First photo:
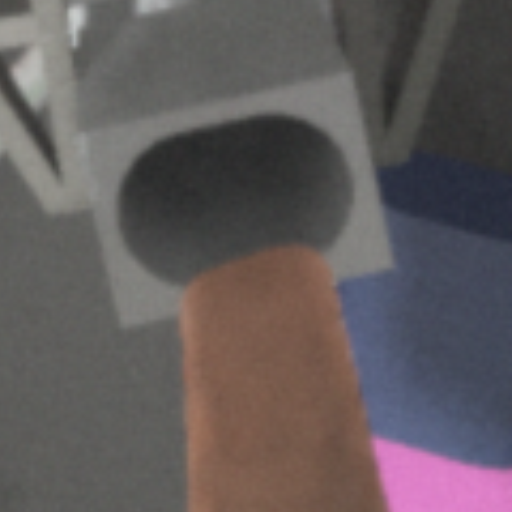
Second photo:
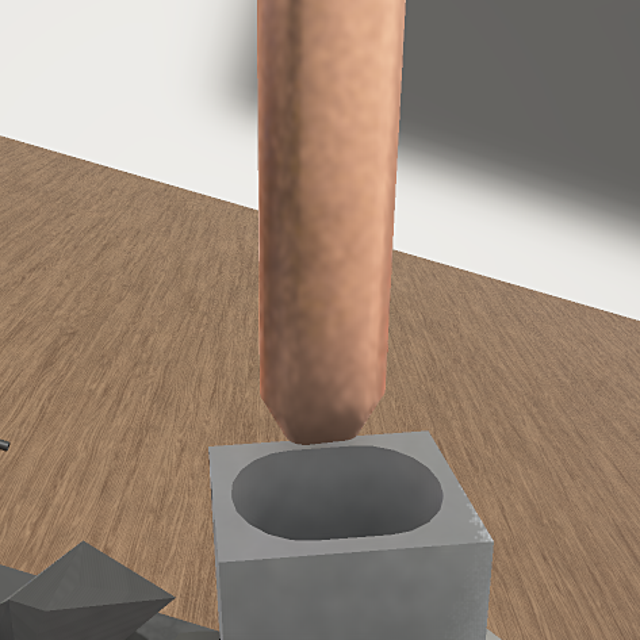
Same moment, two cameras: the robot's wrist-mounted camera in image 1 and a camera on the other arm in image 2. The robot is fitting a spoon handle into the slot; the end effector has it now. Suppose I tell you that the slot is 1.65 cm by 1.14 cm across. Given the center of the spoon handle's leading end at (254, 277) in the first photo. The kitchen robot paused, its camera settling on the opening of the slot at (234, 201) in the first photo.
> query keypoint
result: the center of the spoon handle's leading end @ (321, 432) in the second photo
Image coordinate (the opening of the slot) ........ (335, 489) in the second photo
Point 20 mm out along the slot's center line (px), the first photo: (254, 290)
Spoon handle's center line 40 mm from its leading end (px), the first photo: (288, 510)
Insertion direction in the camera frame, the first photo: [0.03, -0.22, 0.97]
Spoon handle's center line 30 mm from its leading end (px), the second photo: (329, 69)
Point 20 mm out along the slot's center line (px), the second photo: (336, 250)
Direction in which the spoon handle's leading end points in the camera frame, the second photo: [0.03, 0.95, 0.32]
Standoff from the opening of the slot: 2 mm
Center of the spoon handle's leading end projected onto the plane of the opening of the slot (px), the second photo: (321, 452)
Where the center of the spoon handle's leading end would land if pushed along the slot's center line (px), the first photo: (252, 269)
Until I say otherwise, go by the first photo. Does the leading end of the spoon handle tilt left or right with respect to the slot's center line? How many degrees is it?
Right, 1°
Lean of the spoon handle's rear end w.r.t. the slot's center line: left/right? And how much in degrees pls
Left, 1°
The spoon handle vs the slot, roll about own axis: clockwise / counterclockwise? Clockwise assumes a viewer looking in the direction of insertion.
Counterclockwise
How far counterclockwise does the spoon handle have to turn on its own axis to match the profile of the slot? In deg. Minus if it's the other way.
-6
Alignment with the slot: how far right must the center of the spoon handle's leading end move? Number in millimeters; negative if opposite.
0
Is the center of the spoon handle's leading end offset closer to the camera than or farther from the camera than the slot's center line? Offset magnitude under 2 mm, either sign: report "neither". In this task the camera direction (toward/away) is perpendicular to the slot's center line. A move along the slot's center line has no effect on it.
Farther
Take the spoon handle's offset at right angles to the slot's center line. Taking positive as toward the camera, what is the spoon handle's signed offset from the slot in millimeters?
-5 mm
